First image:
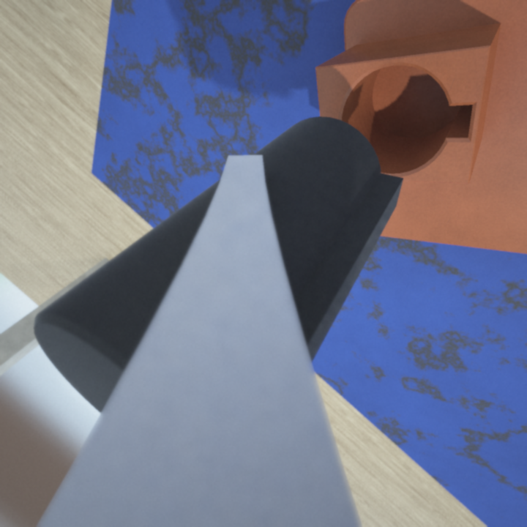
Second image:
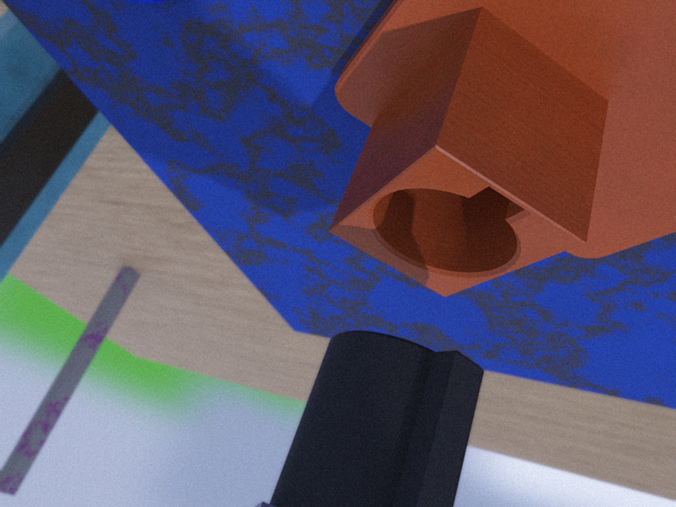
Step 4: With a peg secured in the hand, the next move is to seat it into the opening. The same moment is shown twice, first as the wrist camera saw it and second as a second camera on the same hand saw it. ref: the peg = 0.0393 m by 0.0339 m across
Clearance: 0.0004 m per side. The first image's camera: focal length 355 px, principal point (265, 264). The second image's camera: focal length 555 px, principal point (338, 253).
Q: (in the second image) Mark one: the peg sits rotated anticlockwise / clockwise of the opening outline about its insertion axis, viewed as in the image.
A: clockwise
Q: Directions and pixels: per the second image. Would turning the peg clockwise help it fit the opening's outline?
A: No.
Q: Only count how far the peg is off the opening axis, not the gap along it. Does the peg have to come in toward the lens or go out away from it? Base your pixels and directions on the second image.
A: in
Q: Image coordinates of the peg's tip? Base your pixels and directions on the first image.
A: (325, 173)
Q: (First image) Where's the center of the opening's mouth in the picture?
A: (391, 125)
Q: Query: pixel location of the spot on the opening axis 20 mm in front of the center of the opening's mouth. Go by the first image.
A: (372, 147)
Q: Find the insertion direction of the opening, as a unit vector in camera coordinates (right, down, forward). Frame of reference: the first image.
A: [0.50, -0.58, 0.65]
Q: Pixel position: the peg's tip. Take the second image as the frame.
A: (398, 361)
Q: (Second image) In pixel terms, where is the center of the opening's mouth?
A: (441, 237)
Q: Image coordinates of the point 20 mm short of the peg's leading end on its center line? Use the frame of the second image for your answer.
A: (373, 446)
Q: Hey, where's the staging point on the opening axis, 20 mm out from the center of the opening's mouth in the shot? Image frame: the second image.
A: (418, 311)
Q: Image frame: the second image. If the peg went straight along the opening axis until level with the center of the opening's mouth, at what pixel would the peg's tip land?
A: (429, 260)
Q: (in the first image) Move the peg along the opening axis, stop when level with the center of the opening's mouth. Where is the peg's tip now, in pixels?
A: (356, 140)
